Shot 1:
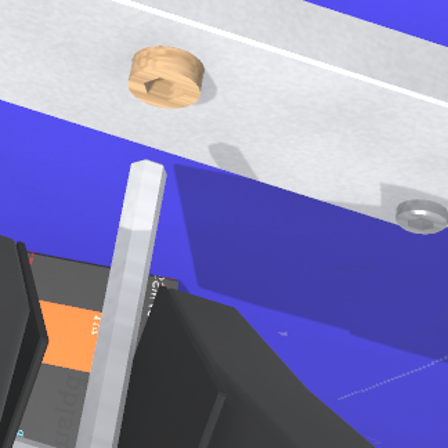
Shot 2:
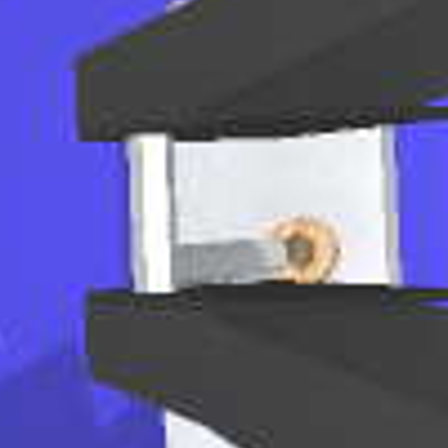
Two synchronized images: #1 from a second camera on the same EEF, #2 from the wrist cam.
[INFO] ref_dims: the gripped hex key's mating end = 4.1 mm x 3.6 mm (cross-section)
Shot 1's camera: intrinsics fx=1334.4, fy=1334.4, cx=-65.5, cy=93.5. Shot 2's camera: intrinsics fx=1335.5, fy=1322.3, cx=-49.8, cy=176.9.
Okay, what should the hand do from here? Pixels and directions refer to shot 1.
It's lined up and straight, so push it straight in.
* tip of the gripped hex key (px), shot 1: [149, 167]
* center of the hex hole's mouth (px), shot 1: [163, 89]
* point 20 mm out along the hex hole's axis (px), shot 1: [134, 247]
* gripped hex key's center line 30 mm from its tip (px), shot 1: [99, 430]
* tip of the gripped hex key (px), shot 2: [272, 255]
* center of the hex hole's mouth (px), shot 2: [298, 252]
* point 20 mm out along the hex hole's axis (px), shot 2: [244, 259]
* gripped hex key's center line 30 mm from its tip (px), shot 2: [175, 267]
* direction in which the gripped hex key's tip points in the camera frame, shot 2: [0.51, 0.01, 0.86]
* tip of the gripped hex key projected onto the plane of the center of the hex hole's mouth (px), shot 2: [297, 252]
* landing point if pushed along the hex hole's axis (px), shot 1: [163, 89]
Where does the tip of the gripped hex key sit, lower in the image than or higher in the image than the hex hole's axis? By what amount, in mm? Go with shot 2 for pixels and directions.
0 mm
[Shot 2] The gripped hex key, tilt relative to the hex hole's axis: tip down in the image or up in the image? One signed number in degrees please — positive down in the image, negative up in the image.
0.2
